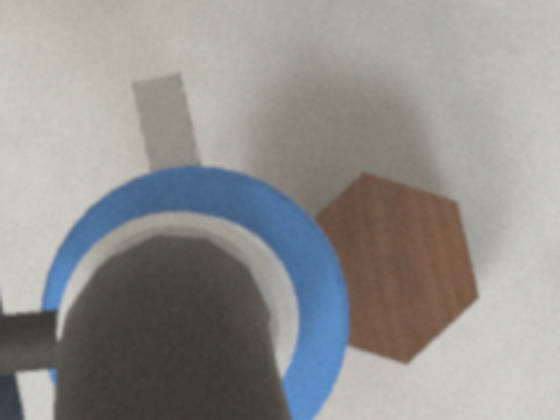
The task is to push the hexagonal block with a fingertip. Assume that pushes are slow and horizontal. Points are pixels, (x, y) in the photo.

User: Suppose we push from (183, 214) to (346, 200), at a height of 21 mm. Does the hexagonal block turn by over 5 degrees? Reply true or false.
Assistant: true

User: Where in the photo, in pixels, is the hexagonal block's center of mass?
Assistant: (384, 267)

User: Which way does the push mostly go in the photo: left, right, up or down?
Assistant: right
